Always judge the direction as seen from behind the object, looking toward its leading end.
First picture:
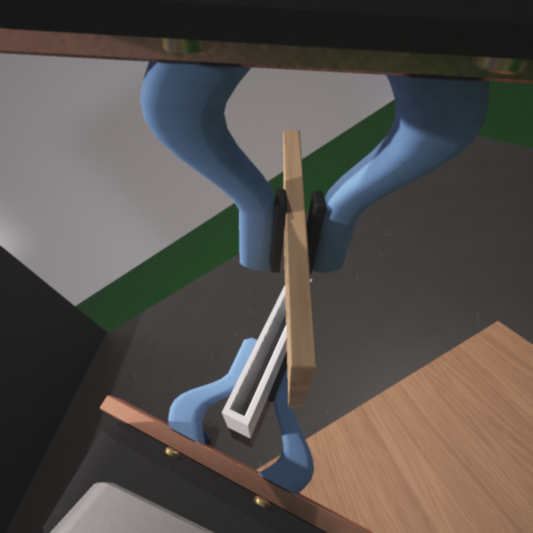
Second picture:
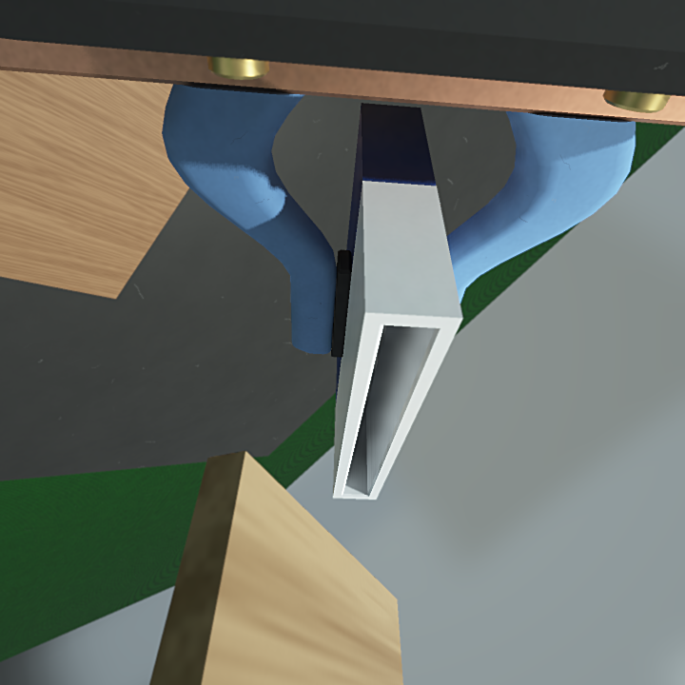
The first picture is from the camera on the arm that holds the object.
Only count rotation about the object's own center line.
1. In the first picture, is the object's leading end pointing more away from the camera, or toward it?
Away
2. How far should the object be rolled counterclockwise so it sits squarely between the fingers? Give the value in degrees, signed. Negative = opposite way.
-1
